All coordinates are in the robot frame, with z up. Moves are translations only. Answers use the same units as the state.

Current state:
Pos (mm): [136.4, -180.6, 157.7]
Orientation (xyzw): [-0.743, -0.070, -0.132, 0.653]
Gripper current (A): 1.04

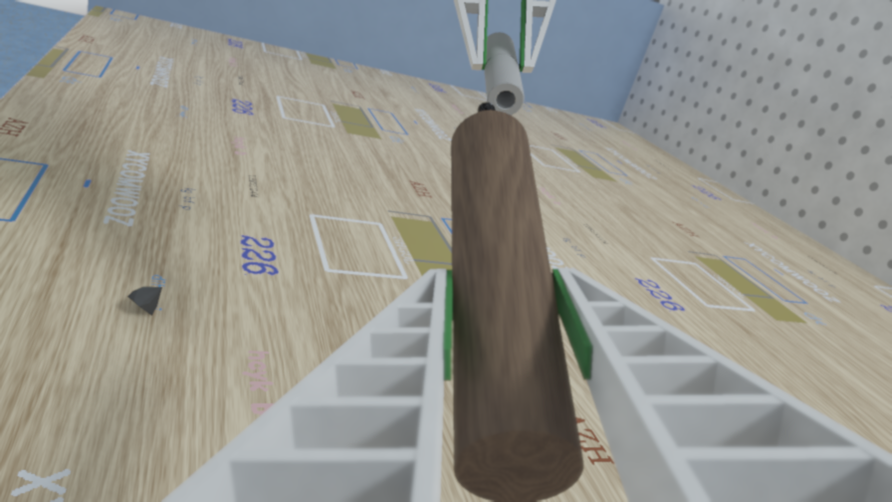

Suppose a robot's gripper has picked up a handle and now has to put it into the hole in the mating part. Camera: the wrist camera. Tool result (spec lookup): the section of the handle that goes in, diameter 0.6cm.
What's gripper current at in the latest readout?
1.04 A
